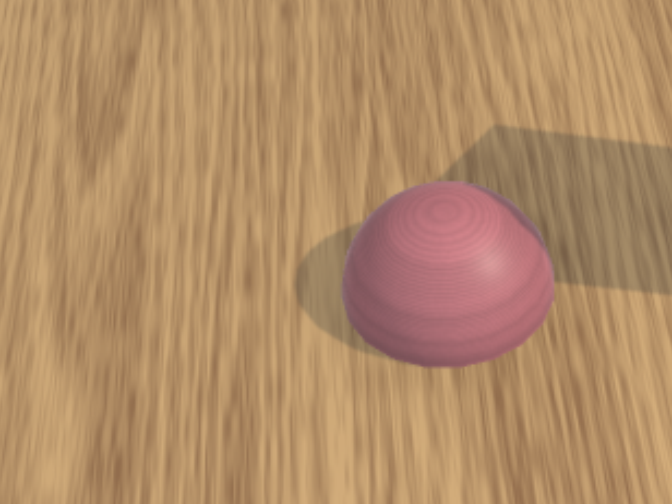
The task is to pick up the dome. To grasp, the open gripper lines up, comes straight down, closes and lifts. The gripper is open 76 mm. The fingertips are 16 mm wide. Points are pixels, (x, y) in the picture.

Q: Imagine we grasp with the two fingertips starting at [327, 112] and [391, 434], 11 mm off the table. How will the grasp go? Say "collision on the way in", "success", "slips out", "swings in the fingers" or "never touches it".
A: slips out
